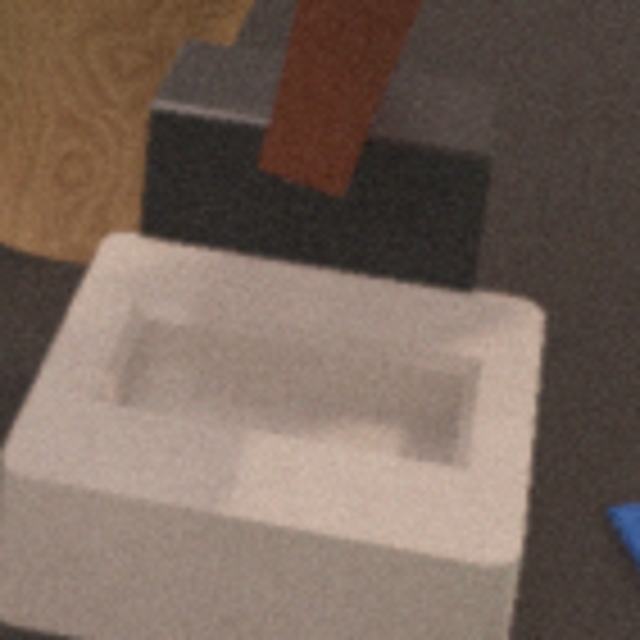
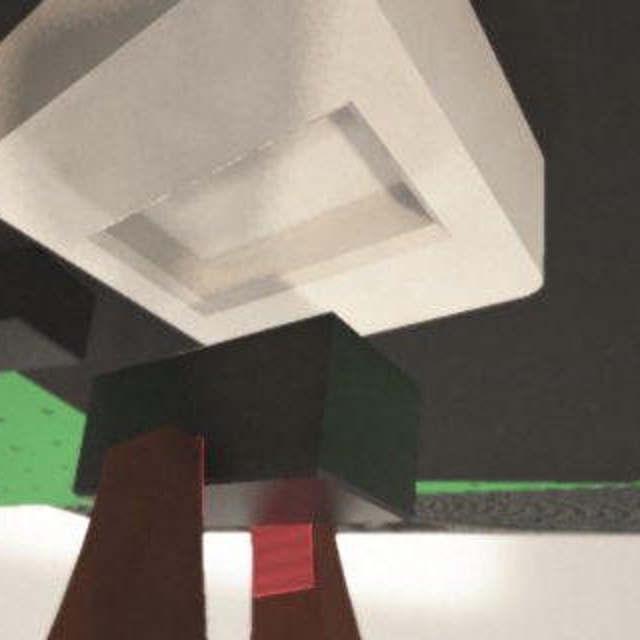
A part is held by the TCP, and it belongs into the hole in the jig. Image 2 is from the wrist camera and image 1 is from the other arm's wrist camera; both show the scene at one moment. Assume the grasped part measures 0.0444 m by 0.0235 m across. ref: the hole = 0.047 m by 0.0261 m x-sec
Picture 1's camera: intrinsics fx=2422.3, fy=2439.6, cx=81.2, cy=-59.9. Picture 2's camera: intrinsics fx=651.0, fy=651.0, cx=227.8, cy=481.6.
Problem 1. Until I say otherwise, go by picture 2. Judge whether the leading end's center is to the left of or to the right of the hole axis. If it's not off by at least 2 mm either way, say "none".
none
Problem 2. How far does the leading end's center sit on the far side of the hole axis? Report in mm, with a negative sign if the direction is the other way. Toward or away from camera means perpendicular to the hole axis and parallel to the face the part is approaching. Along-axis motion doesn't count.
0
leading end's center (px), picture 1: x=314, y=229
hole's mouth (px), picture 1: x=292, y=379
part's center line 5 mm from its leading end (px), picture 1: x=318, y=196
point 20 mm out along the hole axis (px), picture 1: x=307, y=251
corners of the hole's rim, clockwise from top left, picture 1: x=146, y=306, x=468, y=363, x=453, y=459, x=108, y=395
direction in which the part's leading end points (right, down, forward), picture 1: [-0.07, 0.93, 0.35]
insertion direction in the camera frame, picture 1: [-0.07, 0.93, 0.35]
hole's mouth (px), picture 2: x=258, y=237
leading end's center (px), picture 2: x=248, y=378
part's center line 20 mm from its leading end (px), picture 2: x=231, y=507
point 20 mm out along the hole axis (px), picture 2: x=243, y=352
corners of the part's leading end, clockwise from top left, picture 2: x=100, y=375, x=332, y=310, x=415, y=381, x=194, y=421
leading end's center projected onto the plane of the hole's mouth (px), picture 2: x=265, y=239
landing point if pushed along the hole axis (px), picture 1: x=296, y=383
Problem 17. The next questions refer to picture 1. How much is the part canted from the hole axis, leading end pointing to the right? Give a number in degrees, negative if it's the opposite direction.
0
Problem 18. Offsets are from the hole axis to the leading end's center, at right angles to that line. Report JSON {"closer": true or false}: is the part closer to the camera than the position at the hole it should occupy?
{"closer": true}
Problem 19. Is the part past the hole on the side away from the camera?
No
